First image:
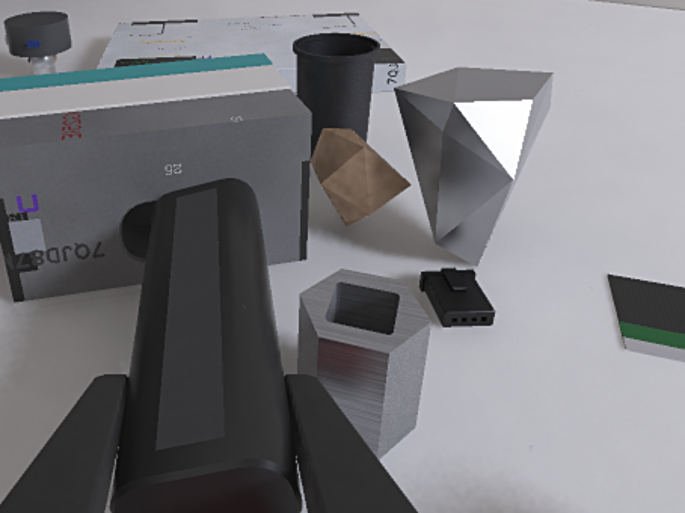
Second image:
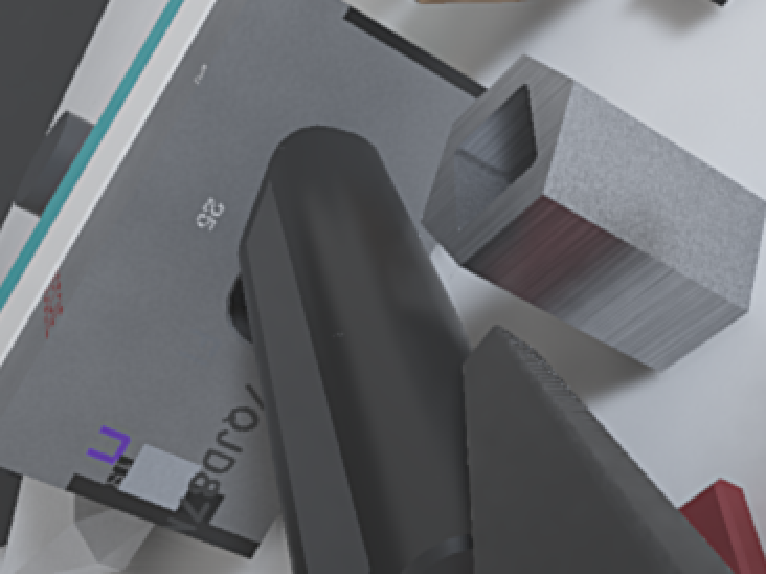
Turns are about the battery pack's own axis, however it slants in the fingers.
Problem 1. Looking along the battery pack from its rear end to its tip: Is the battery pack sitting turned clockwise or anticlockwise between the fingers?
Anticlockwise
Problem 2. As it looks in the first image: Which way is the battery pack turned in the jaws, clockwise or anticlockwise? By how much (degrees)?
Anticlockwise, 16°
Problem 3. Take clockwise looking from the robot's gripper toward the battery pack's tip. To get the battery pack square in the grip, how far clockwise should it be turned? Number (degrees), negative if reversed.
16
